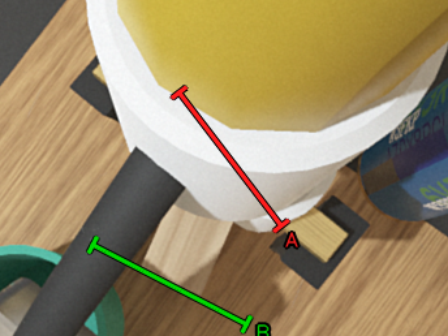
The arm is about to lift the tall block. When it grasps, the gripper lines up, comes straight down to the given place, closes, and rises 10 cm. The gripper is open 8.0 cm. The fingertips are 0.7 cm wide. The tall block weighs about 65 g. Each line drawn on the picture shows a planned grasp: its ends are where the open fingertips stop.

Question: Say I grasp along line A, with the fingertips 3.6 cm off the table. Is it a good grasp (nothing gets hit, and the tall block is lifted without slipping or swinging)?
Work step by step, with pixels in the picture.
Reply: Open fingertips: [179, 92] and [281, 225]
Way in: clear.
The fingers overlap it by 2.8 cm from their tips.
They meet a corner or a slope.
That's too steep for friction to hold.
Answer: No.
